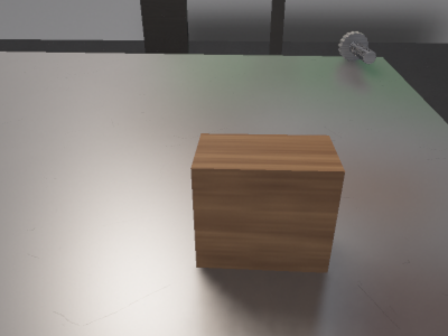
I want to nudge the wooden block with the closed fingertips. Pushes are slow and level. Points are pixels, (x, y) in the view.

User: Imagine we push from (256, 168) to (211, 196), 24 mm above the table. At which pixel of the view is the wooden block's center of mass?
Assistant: (262, 201)

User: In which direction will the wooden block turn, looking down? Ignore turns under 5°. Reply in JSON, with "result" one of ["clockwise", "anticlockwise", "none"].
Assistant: {"result": "anticlockwise"}
